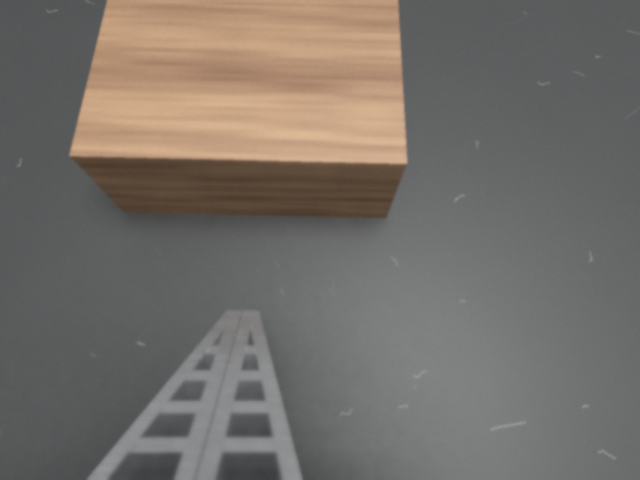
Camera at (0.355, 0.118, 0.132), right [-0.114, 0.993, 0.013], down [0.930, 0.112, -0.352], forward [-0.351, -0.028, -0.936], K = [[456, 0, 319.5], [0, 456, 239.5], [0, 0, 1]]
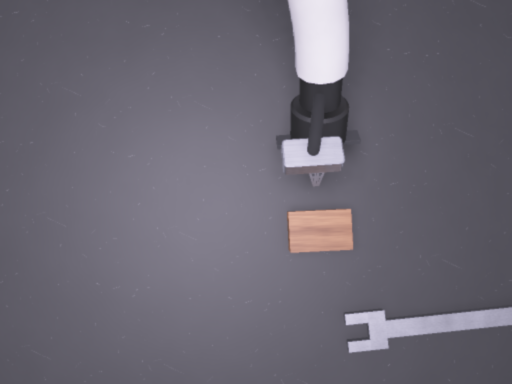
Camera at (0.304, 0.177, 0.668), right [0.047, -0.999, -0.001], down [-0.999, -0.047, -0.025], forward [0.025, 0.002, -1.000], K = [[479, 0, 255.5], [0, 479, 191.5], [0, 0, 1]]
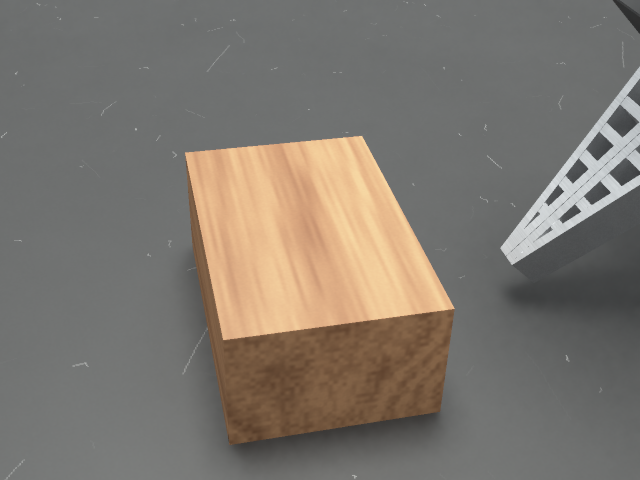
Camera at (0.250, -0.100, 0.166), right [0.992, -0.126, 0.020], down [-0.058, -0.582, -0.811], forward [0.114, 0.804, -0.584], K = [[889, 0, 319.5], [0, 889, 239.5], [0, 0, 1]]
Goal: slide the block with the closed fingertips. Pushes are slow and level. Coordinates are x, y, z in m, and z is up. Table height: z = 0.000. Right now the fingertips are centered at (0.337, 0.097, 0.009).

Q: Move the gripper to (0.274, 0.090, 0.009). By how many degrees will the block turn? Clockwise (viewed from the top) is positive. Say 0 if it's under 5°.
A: 0

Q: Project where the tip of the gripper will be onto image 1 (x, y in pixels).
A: (257, 129)

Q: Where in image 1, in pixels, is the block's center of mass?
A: (254, 111)

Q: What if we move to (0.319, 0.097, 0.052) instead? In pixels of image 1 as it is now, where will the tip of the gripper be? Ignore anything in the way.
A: (228, 200)
